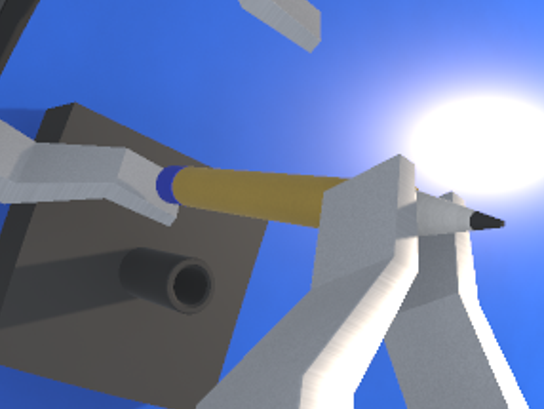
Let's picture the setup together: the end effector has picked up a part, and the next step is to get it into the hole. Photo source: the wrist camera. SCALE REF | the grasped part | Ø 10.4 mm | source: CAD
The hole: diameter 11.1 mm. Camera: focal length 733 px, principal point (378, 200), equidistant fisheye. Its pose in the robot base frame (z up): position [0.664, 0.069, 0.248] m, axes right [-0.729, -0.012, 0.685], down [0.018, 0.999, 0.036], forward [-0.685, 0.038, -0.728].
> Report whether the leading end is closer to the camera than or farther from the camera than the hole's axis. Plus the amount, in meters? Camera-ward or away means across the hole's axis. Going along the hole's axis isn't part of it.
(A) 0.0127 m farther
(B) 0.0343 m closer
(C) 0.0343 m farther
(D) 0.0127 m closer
D

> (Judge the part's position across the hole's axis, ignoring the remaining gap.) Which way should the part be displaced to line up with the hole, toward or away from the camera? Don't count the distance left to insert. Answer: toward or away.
away

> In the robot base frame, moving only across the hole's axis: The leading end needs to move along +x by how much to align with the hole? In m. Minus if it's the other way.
-0.0074

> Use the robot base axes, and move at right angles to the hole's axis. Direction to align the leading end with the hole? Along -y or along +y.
+y

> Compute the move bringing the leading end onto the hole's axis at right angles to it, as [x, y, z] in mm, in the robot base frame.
[-7.4, 29.1, 0.0]

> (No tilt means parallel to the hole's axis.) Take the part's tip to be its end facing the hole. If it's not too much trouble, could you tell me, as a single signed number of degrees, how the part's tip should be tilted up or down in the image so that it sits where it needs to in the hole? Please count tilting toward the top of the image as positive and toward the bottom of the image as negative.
-2°

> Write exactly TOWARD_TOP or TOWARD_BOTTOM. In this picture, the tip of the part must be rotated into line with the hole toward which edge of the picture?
TOWARD_BOTTOM

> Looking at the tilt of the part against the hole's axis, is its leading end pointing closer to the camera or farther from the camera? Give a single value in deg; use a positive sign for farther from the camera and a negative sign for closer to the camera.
1

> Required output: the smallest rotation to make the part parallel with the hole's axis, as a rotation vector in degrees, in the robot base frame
[2, -2, 0]
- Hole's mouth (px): (191, 286)
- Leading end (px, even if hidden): (171, 184)
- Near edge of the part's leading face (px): (157, 181)
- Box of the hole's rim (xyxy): [174, 267, 208, 305]
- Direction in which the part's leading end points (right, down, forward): [-0.66, -0.07, 0.74]
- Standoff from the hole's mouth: 0.0021 m
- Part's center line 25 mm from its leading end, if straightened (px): (217, 186)
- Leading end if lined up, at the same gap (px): (195, 287)
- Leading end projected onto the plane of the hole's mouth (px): (167, 184)
